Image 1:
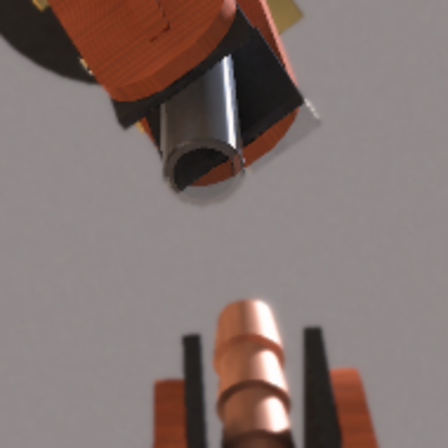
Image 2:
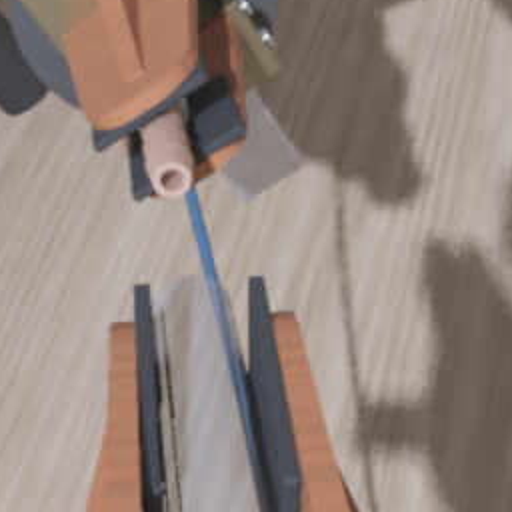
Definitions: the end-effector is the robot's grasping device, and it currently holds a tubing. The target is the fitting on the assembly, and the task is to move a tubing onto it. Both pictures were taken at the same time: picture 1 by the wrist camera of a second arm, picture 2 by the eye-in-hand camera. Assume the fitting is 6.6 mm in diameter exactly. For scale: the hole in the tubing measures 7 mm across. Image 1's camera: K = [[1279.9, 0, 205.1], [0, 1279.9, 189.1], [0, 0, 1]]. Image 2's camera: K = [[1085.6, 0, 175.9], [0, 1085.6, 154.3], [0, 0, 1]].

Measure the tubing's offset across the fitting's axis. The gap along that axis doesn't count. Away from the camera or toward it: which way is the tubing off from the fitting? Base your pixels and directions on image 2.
away
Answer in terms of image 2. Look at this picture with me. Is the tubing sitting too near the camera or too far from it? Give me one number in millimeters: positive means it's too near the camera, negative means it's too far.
-3.3 mm
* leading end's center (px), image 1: x=203, y=173
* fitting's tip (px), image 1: x=244, y=320
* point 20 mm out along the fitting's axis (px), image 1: x=232, y=198
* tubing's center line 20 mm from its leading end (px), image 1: x=197, y=85
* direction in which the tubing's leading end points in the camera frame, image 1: [0.04, 0.57, -0.82]
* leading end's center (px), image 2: x=191, y=309
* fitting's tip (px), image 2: x=172, y=180
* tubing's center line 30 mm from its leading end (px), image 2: x=218, y=494
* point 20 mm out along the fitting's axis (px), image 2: x=184, y=251
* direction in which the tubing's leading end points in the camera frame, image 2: [-0.07, -0.40, 0.91]
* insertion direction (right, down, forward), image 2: [-0.08, -0.39, 0.92]
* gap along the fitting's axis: 27.5 mm
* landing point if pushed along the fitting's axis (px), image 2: x=173, y=202
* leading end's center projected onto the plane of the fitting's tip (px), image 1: x=215, y=336
